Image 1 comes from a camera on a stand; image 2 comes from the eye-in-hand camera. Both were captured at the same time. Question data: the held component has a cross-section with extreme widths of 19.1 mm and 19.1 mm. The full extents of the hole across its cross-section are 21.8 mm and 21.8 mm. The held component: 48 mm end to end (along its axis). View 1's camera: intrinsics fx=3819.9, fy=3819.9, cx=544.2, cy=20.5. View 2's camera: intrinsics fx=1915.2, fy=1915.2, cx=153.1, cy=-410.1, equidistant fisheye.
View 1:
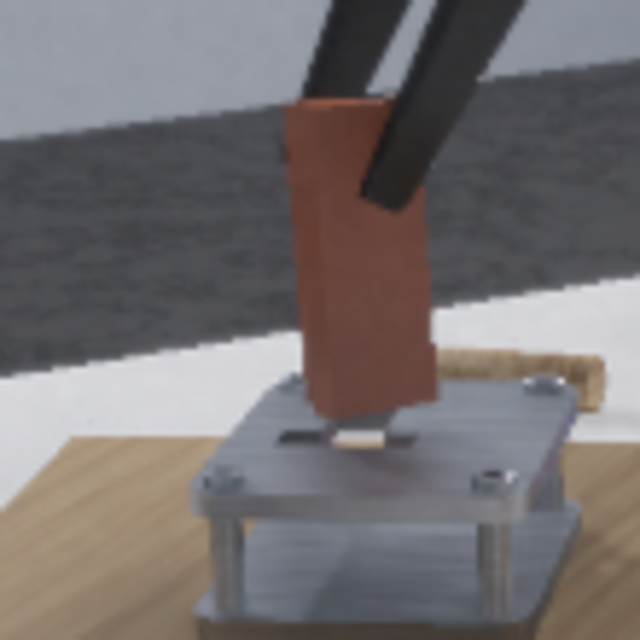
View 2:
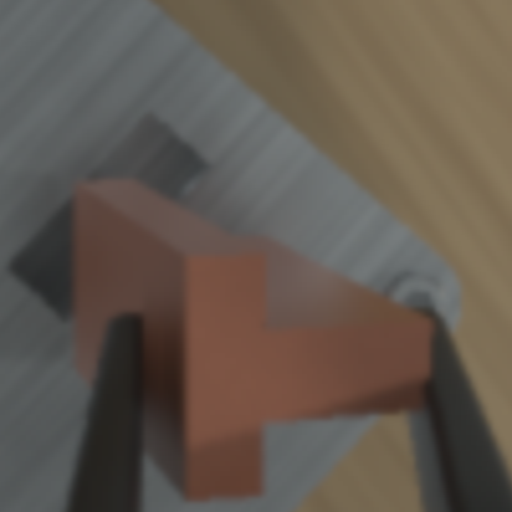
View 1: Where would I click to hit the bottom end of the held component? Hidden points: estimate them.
(356, 405)
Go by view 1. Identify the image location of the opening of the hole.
(355, 427)
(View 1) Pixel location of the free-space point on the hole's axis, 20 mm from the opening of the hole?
(350, 304)
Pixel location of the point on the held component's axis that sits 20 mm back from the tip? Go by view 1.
(346, 280)
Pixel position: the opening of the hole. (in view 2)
(157, 260)
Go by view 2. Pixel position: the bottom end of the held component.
(170, 273)
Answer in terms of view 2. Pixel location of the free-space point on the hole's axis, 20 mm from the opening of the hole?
(177, 288)
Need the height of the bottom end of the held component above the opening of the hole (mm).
3.2
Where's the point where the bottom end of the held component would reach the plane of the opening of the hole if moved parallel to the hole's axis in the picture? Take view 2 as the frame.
(167, 268)
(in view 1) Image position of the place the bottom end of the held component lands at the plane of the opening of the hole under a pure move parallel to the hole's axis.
(356, 425)
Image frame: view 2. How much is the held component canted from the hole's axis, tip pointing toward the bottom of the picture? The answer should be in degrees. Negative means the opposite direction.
-2
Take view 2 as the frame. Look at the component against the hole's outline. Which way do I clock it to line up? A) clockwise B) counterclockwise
A
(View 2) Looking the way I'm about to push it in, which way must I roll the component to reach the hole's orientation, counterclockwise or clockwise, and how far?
Clockwise, 42°.
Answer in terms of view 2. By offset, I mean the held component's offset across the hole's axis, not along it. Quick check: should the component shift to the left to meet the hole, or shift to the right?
It should shift to the left.
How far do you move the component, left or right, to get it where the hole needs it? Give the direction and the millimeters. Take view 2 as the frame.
1.0 mm left
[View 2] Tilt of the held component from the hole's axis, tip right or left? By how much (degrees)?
7° left
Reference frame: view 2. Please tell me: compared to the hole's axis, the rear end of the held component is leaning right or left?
Right
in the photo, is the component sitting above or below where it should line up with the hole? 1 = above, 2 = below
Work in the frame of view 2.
2
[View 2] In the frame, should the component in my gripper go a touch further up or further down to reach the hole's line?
up
